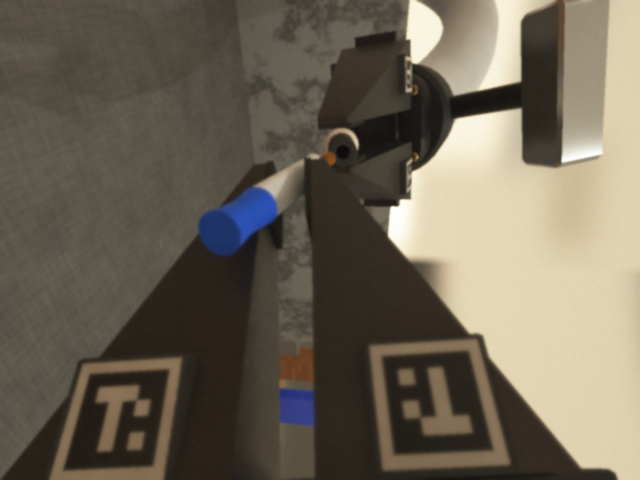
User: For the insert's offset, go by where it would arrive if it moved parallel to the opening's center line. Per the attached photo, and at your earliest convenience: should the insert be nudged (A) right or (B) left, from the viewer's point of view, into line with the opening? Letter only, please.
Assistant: A
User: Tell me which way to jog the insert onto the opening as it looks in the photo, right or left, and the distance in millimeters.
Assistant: Right, 4.6 millimeters
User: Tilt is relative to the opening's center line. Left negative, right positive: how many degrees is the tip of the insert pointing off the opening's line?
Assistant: 16°
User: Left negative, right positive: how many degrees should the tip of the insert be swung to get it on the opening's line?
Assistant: -16°
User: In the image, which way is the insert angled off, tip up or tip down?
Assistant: Tip up
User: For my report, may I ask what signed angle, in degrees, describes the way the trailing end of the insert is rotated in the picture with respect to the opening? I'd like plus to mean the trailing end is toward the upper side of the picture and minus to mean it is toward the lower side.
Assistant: -2°
